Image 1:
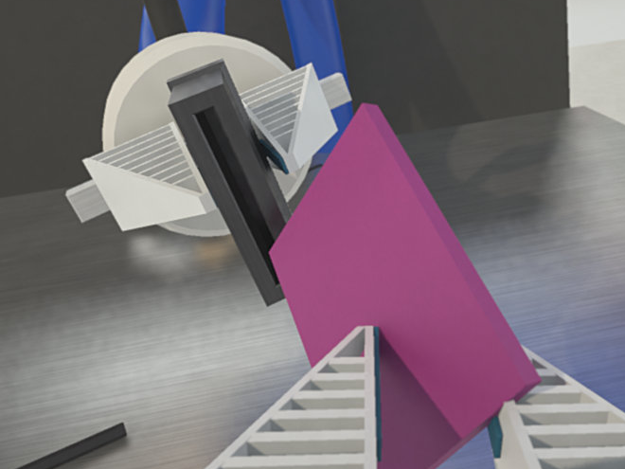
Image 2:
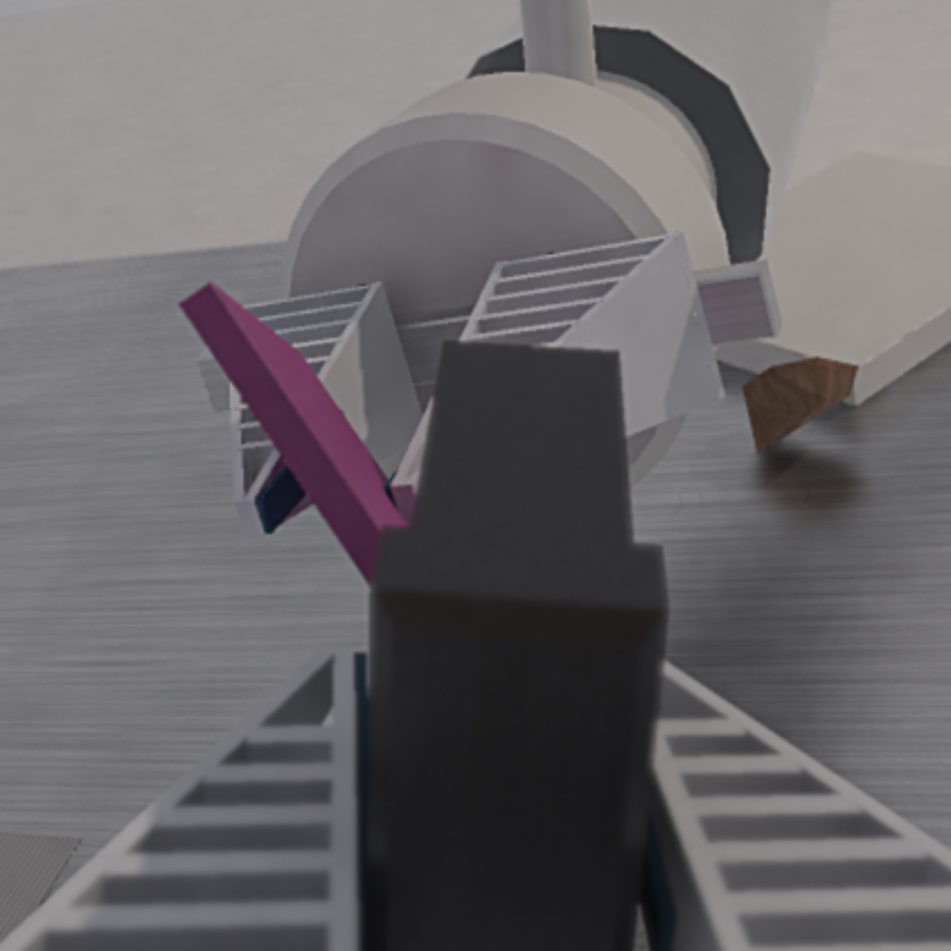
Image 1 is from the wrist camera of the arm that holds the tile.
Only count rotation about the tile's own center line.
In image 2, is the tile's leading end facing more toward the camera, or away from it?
toward
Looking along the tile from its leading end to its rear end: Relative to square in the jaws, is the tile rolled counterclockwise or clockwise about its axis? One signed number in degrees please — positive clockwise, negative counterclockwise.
-31
